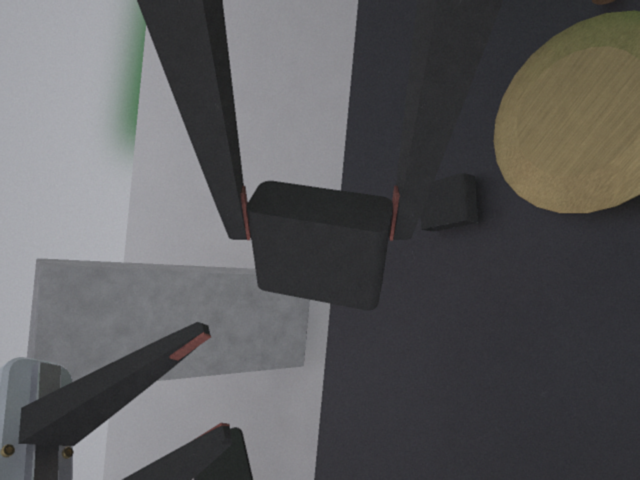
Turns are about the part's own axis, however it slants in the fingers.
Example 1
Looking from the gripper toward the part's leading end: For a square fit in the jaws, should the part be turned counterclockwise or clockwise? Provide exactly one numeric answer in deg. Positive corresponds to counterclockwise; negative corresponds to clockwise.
14

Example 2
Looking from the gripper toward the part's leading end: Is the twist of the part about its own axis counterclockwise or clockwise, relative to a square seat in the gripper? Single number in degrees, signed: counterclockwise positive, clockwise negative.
-14

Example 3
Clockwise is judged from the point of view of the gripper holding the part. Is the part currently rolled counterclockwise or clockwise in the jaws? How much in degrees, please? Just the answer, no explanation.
Clockwise, 14°
